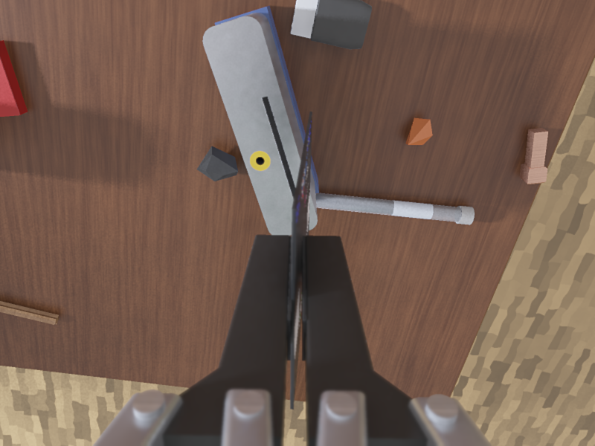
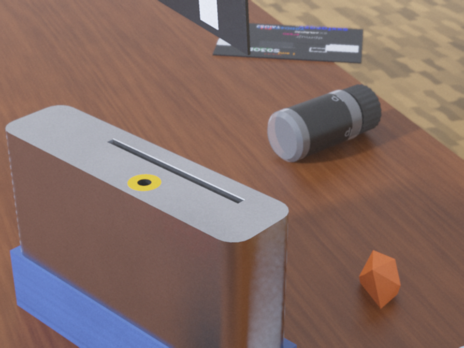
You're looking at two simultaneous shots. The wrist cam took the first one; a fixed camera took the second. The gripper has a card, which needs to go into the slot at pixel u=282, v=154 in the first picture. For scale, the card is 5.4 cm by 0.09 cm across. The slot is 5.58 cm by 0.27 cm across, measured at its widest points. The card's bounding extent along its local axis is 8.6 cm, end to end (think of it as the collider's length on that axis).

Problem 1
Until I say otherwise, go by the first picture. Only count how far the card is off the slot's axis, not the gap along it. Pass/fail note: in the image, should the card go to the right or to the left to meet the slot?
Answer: To the left
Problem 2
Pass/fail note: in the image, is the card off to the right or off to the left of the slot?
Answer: Off to the right
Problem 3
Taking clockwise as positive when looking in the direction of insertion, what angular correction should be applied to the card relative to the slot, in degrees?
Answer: -17°
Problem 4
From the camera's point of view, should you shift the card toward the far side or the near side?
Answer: The far side
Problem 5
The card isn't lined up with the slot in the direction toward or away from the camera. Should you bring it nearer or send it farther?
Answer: Farther
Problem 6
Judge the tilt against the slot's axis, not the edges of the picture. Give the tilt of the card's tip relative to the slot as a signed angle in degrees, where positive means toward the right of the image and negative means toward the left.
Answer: +3°
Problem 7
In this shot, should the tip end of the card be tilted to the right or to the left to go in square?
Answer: It should be tilted to the left.
